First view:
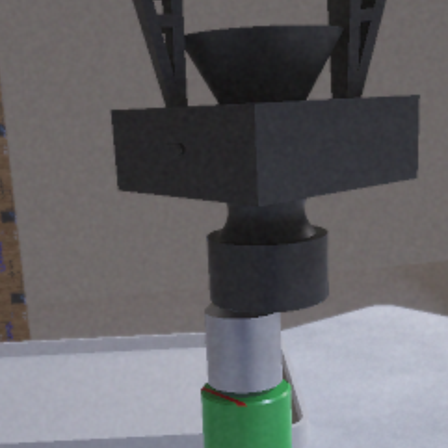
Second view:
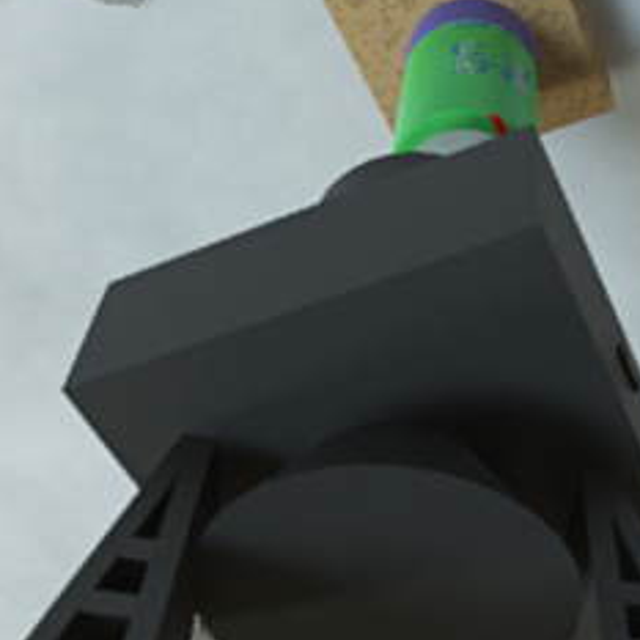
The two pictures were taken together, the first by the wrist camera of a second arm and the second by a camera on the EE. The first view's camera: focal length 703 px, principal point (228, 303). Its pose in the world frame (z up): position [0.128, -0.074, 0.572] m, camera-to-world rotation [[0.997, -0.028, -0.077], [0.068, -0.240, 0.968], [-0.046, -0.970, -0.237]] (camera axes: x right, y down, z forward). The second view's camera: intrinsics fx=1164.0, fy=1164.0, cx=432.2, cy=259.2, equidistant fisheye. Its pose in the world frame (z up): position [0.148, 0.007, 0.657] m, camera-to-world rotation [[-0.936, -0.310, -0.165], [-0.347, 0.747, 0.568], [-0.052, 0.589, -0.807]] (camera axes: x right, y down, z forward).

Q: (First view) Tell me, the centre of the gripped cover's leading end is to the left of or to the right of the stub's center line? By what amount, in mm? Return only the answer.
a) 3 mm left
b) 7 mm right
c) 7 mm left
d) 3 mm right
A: b

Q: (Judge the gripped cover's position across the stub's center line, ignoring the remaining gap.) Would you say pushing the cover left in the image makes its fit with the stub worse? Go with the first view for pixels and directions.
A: No

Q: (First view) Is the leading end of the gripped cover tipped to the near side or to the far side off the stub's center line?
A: far side

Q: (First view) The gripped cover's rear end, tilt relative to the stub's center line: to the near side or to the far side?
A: near side

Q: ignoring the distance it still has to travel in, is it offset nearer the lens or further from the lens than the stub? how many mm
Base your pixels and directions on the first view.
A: nearer the lens, 2 mm

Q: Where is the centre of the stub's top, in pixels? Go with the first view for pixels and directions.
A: (241, 301)

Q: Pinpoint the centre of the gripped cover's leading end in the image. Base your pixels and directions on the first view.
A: (269, 296)

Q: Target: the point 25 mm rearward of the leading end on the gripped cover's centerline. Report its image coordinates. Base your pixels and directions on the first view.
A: (265, 194)

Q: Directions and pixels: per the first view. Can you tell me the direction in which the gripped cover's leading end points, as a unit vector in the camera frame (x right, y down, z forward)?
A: [0.05, 0.96, 0.28]

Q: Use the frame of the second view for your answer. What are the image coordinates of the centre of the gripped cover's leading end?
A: (417, 246)

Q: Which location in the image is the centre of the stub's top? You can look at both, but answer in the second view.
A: (460, 266)

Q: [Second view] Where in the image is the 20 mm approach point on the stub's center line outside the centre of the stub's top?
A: (455, 363)

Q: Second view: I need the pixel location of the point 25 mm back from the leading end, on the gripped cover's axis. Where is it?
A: (406, 365)

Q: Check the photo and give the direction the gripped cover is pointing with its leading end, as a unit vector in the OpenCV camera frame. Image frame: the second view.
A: [0.04, -0.56, 0.83]

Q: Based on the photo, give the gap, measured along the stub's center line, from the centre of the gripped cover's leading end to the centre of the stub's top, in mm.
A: 2 mm

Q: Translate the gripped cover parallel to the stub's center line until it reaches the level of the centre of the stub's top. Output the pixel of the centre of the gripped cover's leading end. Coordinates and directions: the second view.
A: (418, 239)

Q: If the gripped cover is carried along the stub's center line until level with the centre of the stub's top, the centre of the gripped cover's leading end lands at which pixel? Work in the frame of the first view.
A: (269, 302)
